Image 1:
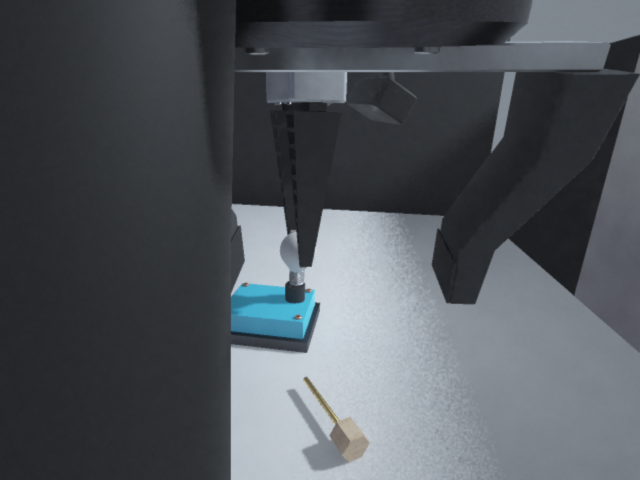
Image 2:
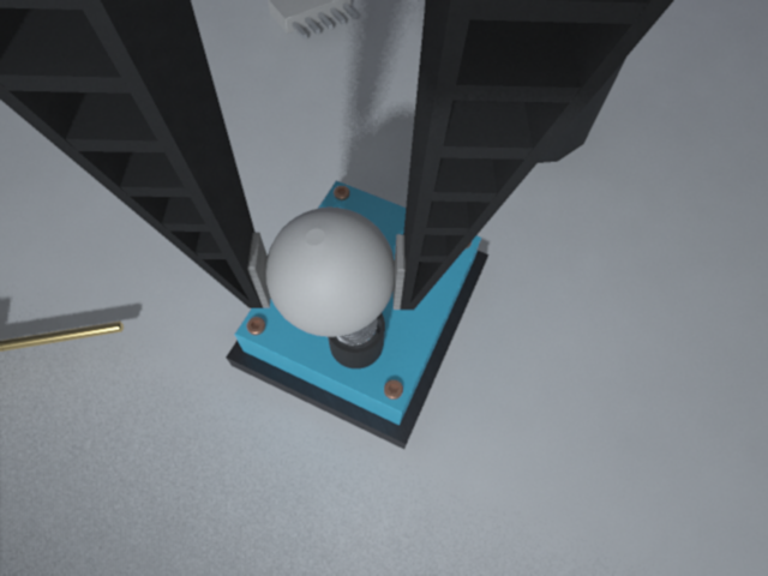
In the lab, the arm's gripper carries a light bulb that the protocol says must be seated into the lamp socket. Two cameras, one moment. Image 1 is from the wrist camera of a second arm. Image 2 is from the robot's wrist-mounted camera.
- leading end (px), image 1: [296, 281]
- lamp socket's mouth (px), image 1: [295, 284]
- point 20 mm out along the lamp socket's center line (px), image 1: [295, 263]
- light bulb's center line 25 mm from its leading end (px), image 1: [297, 257]
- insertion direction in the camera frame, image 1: [-0.03, 0.95, 0.32]
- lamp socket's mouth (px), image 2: [355, 324]
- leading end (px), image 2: [355, 324]
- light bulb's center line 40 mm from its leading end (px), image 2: [323, 256]
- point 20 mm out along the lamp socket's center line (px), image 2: [354, 295]
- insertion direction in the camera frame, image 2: [-0.03, 0.47, 0.88]
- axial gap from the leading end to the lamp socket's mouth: 2.4 mm
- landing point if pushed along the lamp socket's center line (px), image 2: [355, 328]
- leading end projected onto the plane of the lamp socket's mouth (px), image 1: [296, 283]
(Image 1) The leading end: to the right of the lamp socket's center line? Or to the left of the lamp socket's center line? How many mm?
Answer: right, 1.0 mm
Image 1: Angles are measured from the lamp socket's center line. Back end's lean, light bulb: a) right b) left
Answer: a
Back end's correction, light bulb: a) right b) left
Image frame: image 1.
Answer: b
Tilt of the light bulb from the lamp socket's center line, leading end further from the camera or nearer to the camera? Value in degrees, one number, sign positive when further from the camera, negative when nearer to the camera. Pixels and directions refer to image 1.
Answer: +9
